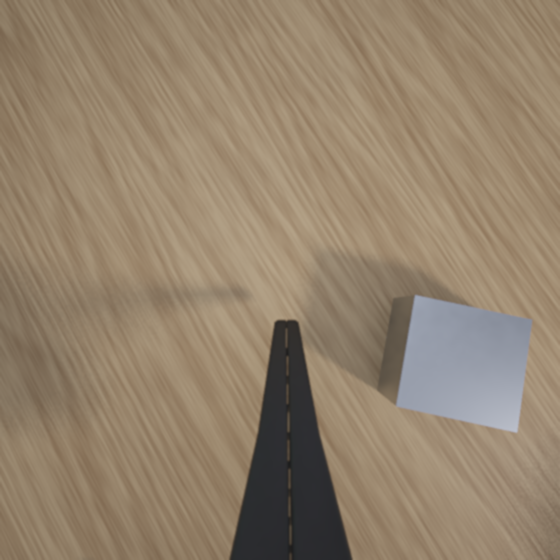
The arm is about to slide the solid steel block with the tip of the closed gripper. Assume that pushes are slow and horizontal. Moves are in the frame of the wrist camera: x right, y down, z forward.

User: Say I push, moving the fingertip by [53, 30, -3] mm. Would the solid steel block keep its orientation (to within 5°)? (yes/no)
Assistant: no

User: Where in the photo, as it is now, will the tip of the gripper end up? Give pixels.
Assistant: [418, 396]

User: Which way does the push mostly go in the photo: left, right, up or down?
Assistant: right

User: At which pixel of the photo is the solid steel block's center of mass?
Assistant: [448, 357]
